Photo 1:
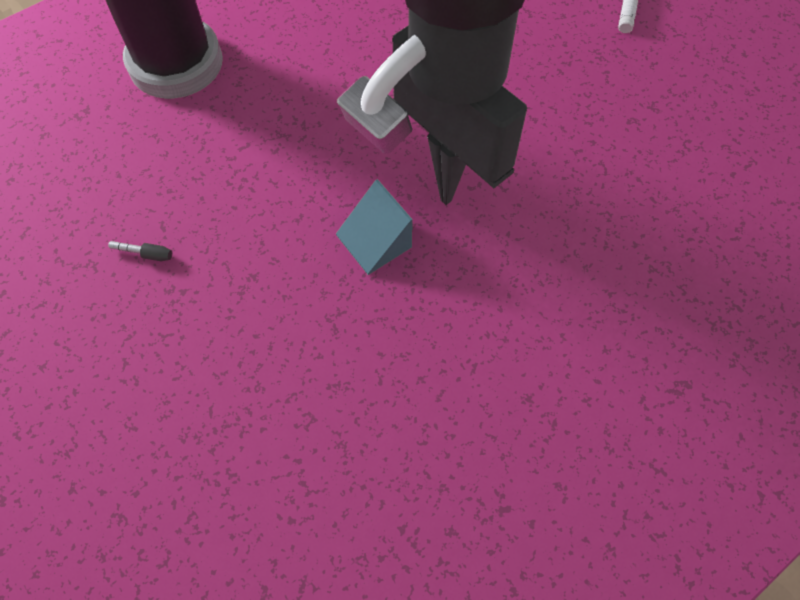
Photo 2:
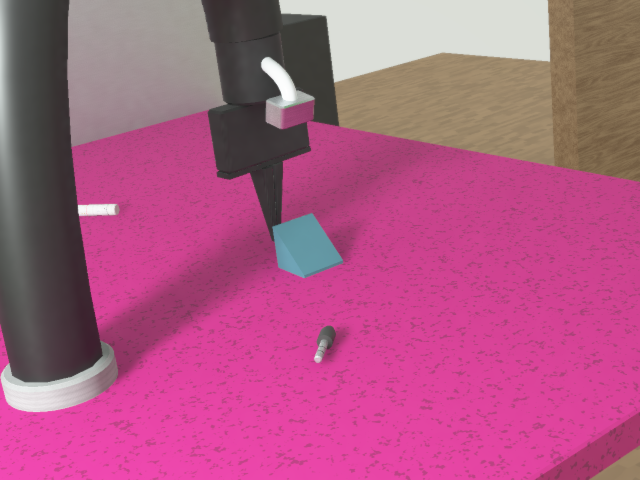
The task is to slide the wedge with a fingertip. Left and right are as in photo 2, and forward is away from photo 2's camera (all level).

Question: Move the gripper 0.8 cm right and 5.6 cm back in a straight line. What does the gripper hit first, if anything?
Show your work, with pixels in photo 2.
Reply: Path of the gripper's tip: (276, 241) to (282, 259)
Height above the table: 0.7 cm to 0.7 cm
After 4.5 cm, a finger hits the wedge at (277, 225).
Answer: The wedge
